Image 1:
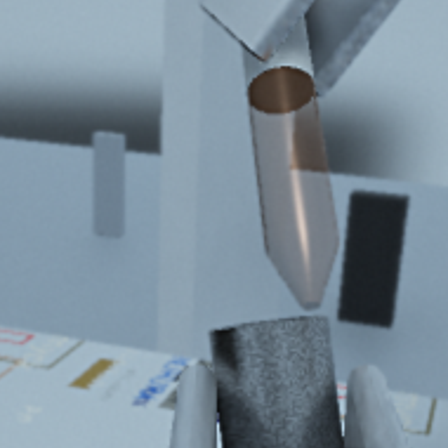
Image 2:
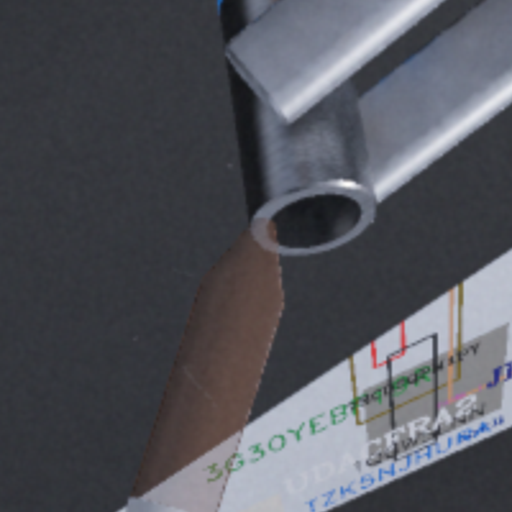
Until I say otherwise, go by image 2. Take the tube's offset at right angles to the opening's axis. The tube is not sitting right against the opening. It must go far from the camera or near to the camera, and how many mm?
Far from the camera, by 5 mm.
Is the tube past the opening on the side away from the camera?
No
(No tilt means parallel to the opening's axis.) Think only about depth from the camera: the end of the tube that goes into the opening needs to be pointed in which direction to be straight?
Away from the camera
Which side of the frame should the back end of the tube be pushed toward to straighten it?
Right
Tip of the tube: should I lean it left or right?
Left.
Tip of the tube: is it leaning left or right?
Right.
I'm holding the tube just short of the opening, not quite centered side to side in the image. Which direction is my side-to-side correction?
Rightward.
